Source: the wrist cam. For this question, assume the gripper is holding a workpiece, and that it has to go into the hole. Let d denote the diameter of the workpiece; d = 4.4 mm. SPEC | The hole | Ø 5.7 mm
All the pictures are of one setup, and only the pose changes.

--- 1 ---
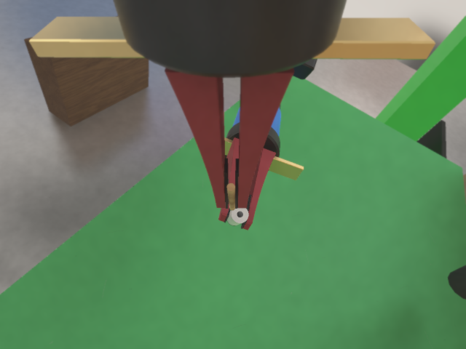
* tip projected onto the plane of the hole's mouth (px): (227, 211)

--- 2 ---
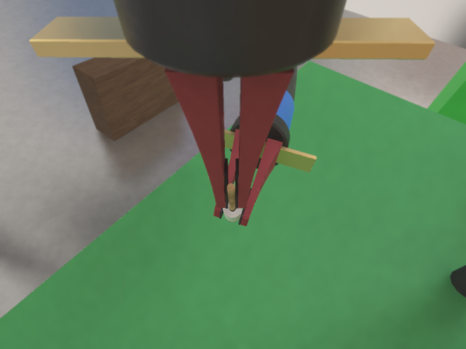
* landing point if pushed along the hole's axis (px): (232, 208)

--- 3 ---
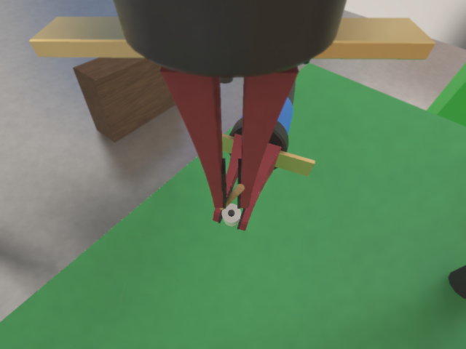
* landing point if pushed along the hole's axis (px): (222, 208)

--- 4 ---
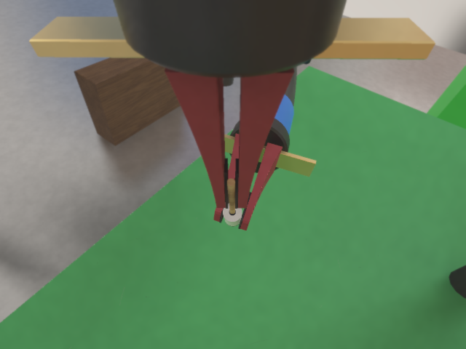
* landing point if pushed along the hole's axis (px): (232, 212)

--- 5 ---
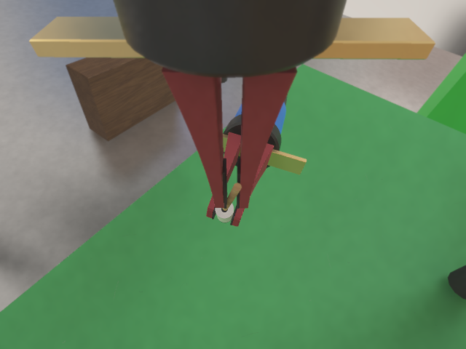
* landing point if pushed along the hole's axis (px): (225, 210)

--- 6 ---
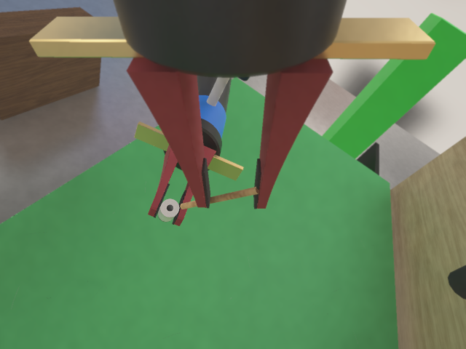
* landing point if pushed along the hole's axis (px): (177, 212)

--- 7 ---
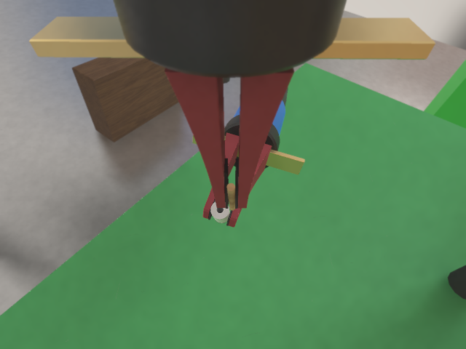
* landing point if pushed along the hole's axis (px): (232, 210)

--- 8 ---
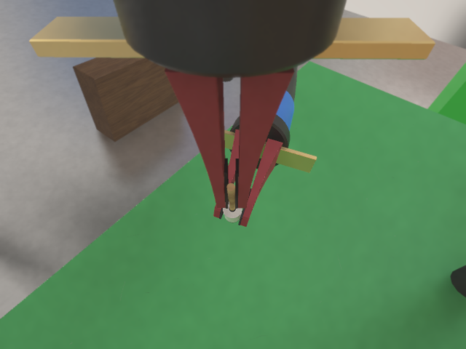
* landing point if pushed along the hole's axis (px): (232, 208)
